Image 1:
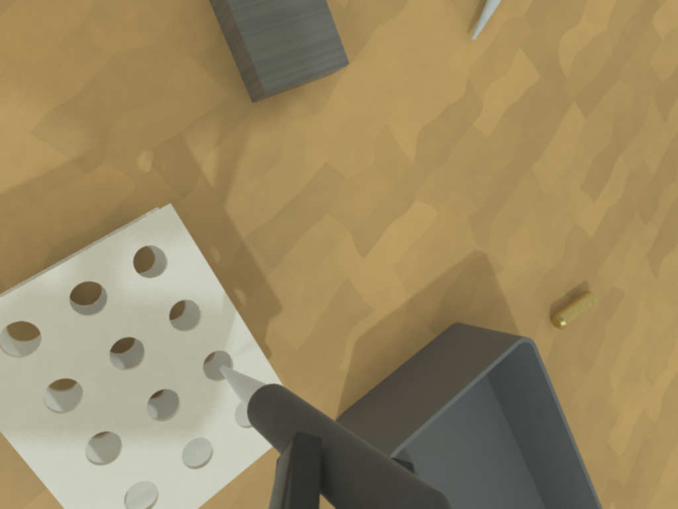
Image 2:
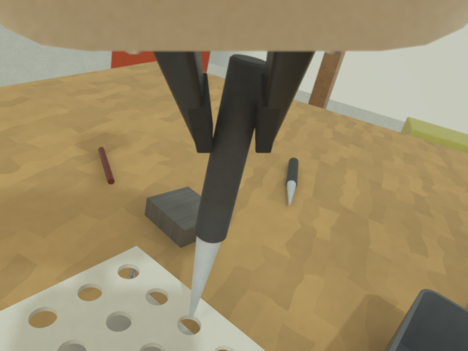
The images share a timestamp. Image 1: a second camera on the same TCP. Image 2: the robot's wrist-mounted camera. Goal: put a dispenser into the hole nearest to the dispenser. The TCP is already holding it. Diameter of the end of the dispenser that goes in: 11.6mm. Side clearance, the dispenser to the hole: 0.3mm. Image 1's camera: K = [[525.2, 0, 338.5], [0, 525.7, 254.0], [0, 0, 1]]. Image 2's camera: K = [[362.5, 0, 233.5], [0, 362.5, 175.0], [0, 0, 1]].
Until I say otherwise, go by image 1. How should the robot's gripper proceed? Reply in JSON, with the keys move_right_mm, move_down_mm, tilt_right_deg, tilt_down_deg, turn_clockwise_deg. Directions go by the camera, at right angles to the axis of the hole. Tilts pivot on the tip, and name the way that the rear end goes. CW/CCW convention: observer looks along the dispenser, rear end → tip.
{"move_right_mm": 0.0, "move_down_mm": 0.3, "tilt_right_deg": 0, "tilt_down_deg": 0, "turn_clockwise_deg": 0}
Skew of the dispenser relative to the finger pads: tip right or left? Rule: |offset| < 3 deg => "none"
Left
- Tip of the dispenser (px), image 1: (222, 368)
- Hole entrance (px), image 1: (218, 366)
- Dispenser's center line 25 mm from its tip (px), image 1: (242, 384)
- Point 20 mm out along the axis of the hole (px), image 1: (233, 378)
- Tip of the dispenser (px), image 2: (191, 316)
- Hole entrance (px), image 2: (189, 324)
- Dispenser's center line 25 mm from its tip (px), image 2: (199, 279)
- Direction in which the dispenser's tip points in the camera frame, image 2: [-0.21, 0.87, 0.44]
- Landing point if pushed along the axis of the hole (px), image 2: (189, 324)
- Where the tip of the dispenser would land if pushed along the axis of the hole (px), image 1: (218, 365)
